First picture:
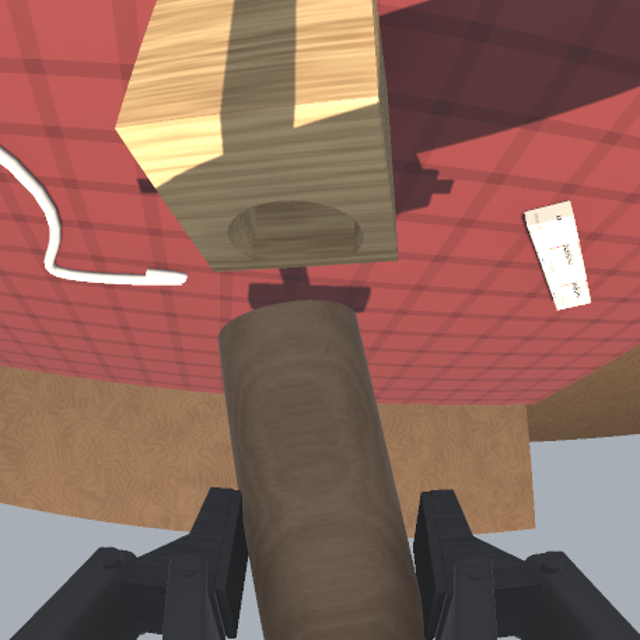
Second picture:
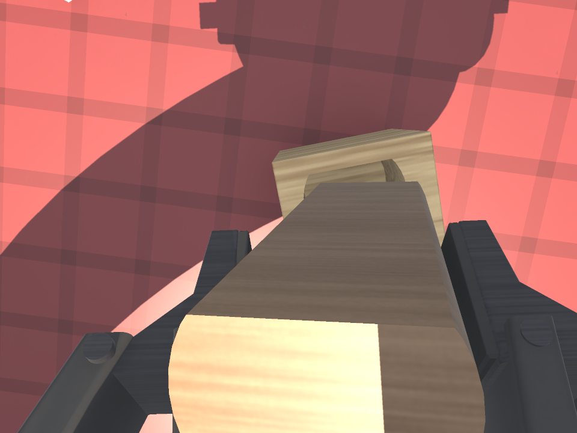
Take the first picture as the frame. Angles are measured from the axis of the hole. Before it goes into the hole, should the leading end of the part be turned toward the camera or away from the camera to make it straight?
toward
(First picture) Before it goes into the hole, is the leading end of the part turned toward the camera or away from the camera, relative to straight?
away
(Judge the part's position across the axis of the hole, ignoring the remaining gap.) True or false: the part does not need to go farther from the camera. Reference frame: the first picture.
False
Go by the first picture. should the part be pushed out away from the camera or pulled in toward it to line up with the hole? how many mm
pushed out away from the camera, 1.2 mm
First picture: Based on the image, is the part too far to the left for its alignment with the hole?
Yes
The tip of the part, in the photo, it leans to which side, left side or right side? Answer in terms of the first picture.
left
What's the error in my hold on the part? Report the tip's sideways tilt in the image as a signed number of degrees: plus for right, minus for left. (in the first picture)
-11.3°
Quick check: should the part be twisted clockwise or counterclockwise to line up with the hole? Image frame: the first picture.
counterclockwise
